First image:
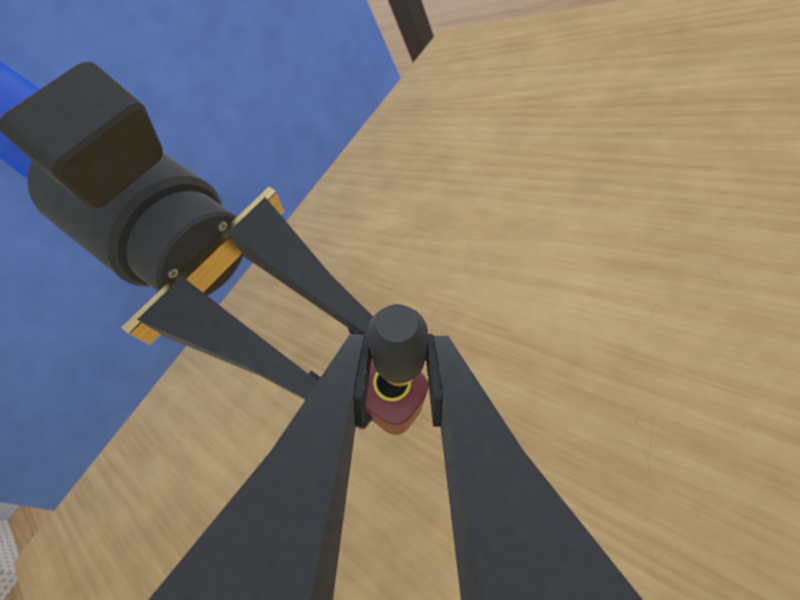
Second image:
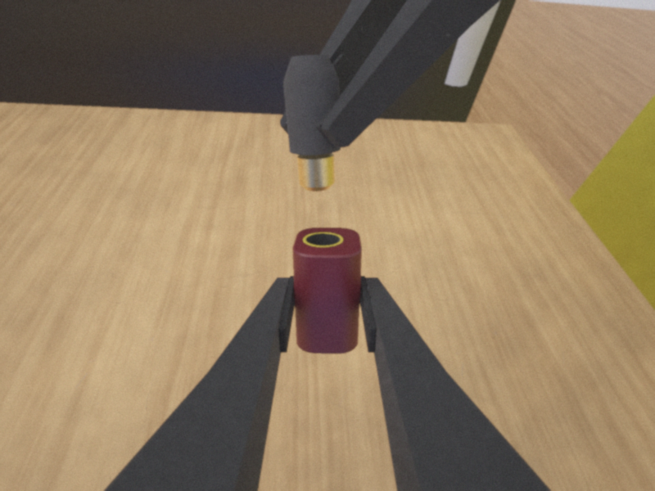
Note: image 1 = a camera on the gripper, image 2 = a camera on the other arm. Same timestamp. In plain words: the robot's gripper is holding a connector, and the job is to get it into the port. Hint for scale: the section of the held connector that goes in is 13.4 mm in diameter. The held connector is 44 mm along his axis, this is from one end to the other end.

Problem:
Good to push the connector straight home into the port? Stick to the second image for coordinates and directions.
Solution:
No. Tilt the connector's tail end 2.6° right and 3.4° farther from the camera, pivoting on its tip. Shift the connector 2 mm right and 2 mm closer to the camera. Then push it straight in.
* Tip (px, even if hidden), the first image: (399, 369)
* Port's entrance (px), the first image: (392, 382)
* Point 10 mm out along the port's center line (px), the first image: (391, 376)
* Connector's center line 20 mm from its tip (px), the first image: (398, 351)
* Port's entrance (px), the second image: (323, 239)
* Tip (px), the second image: (317, 187)
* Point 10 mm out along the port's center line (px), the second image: (322, 215)
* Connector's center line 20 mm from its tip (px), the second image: (314, 132)
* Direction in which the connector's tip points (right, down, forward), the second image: [0.04, 0.90, 0.43]
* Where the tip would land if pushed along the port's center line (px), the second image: (317, 237)
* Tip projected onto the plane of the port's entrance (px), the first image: (399, 381)
